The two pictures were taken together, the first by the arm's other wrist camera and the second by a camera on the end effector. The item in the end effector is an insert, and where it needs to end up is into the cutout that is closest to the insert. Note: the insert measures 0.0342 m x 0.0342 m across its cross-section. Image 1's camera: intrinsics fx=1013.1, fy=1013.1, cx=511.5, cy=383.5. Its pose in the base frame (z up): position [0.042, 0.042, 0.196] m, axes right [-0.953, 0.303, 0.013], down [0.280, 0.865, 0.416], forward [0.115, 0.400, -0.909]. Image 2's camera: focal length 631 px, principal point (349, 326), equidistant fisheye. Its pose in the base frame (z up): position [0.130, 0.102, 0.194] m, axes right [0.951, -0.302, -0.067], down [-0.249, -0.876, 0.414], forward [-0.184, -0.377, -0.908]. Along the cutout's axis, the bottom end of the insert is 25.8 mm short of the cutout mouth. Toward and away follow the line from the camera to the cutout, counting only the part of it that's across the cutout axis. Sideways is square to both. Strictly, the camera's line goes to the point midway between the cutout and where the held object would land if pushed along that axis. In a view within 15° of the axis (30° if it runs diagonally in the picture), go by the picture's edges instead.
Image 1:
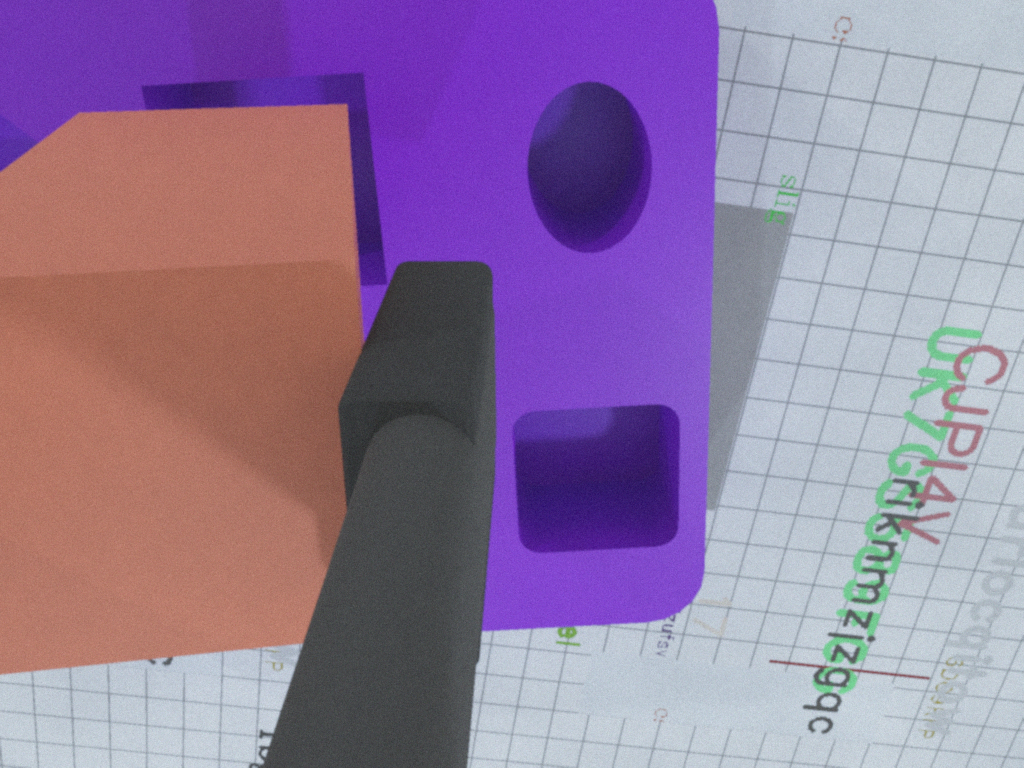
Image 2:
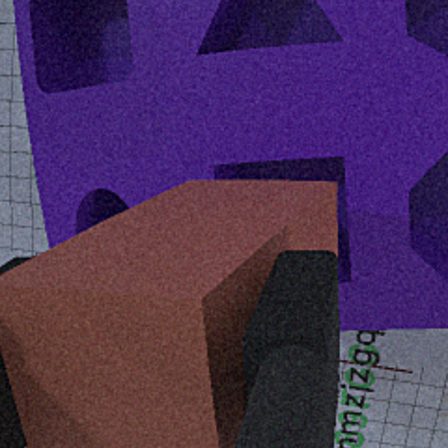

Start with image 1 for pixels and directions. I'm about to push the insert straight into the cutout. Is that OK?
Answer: No. Swing the insert's rear end 8° left, pivoting on its tip. Twist it 3° counterclockwise, as seen from its rear end. Then slide it straight in.
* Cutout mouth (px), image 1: (269, 189)
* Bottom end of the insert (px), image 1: (231, 234)
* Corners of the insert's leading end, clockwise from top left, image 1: (79, 112), (347, 104), (364, 341), (123, 356)
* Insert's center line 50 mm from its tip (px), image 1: (181, 384)
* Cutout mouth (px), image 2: (283, 224)
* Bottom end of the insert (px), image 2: (264, 254)
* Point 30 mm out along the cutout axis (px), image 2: (260, 260)
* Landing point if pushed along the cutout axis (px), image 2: (283, 224)
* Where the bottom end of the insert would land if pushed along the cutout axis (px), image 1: (269, 189)
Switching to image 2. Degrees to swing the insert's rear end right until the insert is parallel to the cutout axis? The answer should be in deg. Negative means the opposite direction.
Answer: 7
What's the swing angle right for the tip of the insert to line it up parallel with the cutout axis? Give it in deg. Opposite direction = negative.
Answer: -7
